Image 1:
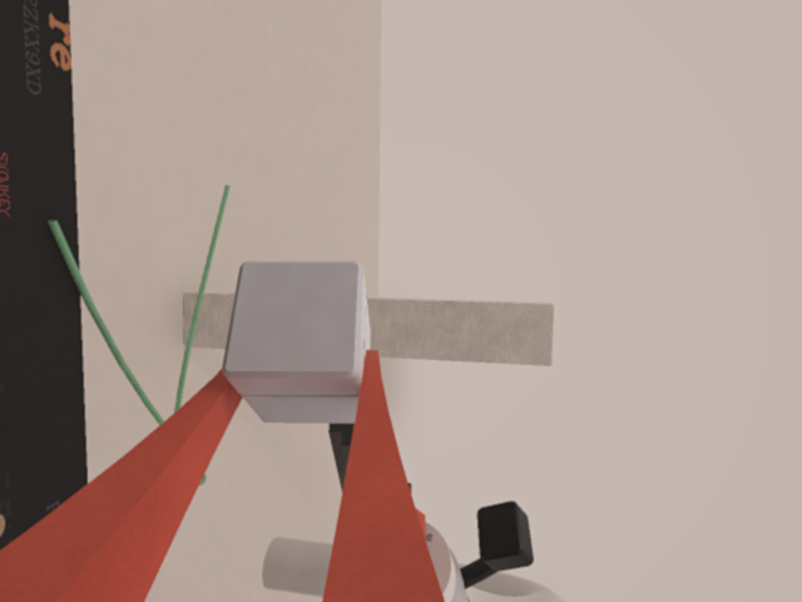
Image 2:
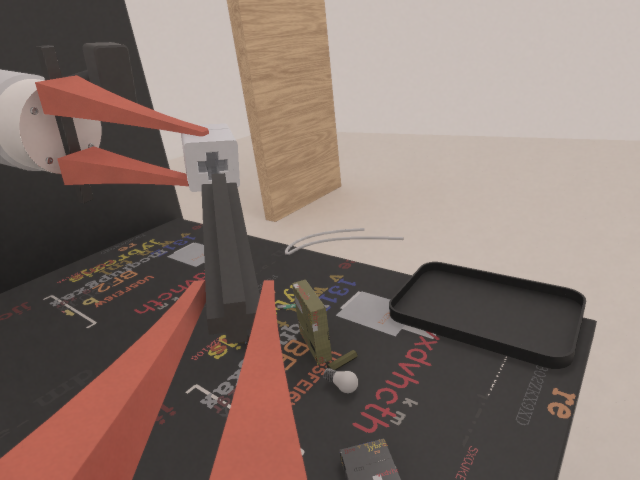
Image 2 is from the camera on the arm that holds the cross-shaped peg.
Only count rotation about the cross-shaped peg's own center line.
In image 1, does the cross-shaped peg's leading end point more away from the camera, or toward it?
Toward
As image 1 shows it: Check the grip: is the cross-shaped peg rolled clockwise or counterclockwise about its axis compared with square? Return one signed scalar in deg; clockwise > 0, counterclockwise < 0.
-2
